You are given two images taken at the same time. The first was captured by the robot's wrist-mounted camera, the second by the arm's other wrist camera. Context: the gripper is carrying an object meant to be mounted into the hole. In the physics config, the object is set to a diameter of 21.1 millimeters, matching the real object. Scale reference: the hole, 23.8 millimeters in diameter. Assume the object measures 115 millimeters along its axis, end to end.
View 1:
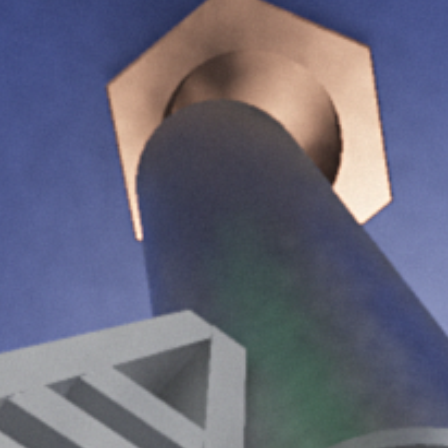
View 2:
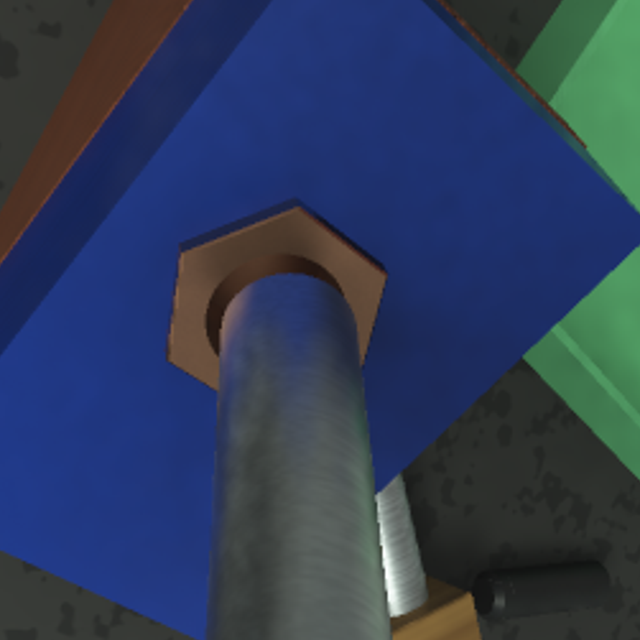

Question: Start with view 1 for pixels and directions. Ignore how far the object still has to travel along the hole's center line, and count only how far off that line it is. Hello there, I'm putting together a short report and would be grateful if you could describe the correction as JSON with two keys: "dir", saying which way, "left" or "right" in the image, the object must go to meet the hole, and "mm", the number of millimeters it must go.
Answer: {"dir": "right", "mm": 3.5}
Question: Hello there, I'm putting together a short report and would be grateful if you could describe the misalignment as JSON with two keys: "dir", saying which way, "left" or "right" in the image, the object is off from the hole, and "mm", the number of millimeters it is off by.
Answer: {"dir": "left", "mm": 3.5}
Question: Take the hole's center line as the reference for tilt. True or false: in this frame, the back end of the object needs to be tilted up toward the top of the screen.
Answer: True
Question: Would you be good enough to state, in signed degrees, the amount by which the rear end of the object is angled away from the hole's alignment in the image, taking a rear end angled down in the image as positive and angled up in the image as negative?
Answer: +5°
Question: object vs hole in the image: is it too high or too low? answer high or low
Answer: low
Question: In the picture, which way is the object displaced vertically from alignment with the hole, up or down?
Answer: Down
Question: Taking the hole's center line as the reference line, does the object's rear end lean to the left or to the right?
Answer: right
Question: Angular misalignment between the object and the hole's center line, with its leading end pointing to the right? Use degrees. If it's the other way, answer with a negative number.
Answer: -6
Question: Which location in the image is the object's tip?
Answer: (222, 187)
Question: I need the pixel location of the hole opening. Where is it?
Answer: (252, 144)
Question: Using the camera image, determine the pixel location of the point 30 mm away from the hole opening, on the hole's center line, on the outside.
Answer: (247, 167)
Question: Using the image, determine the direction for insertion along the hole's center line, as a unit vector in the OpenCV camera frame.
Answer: [-0.10, -0.28, 0.95]
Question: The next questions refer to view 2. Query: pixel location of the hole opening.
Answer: (276, 319)
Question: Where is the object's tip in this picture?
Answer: (289, 334)
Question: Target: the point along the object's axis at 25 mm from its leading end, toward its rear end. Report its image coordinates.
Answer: (292, 432)
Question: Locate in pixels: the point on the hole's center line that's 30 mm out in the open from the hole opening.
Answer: (306, 425)
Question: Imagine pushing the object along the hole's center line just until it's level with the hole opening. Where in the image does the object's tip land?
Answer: (276, 291)
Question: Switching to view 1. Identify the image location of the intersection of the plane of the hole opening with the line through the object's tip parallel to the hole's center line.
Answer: (226, 175)
